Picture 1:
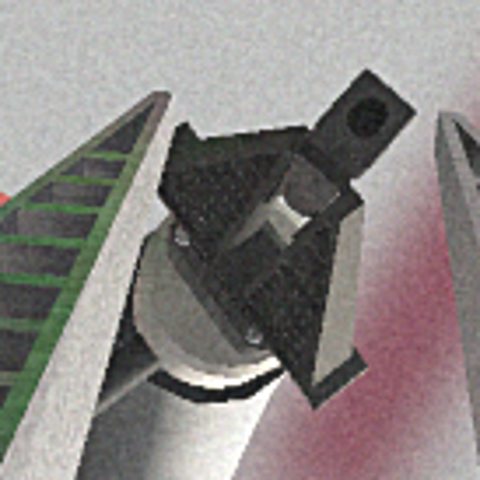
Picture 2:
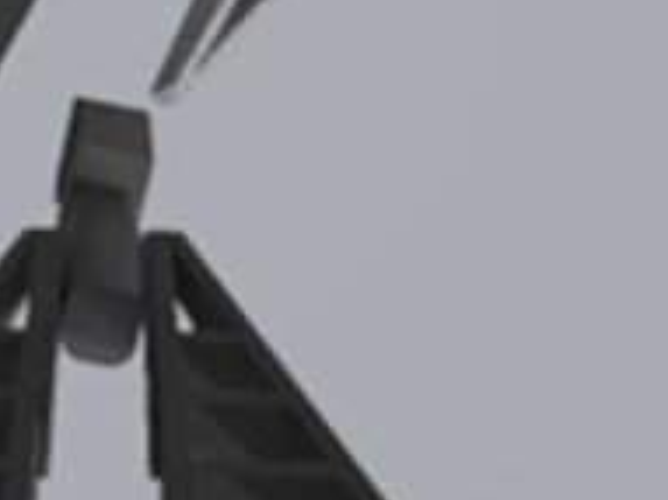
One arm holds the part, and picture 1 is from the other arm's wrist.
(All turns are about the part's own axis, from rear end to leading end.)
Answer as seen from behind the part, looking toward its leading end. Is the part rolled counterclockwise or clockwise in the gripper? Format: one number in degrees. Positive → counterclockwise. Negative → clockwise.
-11.5

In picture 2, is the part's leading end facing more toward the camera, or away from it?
Away
